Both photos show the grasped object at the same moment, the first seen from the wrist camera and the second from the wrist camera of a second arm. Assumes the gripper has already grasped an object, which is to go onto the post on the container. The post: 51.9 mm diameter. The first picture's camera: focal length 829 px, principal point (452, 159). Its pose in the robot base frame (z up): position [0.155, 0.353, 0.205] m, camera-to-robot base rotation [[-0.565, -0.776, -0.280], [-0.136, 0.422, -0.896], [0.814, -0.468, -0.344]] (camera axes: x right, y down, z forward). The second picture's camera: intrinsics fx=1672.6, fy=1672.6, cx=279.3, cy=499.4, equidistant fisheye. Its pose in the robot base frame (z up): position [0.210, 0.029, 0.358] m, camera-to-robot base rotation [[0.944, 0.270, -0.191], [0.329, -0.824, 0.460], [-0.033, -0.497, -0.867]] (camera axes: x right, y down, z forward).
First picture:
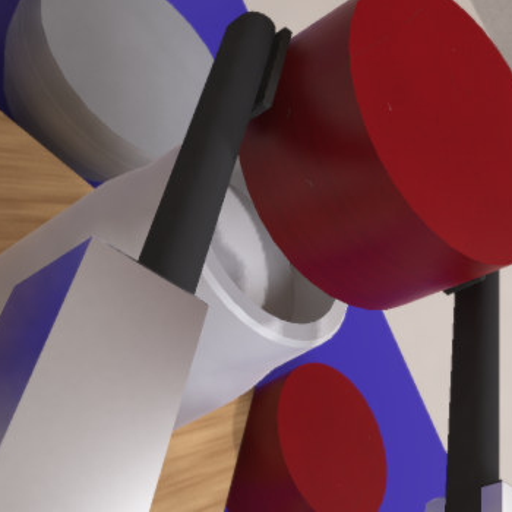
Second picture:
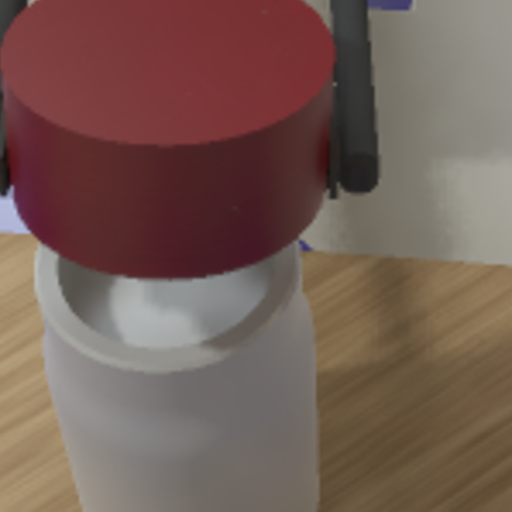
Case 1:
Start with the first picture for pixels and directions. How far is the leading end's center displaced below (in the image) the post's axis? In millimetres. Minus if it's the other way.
-2.1

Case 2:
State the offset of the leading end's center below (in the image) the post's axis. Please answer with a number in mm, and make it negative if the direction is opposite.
-2.1

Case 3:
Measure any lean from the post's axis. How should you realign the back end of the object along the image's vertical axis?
Tilt it up

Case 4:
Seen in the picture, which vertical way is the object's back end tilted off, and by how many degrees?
Down, 3°

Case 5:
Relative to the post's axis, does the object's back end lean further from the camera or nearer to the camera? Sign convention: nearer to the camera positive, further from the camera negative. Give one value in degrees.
12

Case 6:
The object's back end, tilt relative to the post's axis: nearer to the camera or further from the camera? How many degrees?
Nearer, 12°

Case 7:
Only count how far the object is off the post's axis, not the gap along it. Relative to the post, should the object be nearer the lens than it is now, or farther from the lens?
Farther

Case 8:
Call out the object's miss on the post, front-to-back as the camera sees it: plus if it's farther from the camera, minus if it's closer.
-1.3 mm
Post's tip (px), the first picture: (273, 230)
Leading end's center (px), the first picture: (350, 172)
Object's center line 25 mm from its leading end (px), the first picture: (445, 124)
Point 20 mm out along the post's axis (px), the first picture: (346, 187)
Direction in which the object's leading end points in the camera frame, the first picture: [-0.77, 0.37, 0.52]
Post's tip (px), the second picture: (166, 257)
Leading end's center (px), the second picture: (168, 178)
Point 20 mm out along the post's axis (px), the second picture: (156, 190)
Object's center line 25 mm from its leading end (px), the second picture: (167, 64)
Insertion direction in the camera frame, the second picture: [0.03, 0.50, 0.87]
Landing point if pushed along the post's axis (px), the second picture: (179, 257)
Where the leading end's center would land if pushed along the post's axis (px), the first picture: (265, 223)

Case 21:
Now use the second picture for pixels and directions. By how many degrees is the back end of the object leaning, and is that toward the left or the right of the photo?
5°, toward the right.

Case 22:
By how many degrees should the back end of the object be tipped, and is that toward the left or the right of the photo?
5°, toward the left.
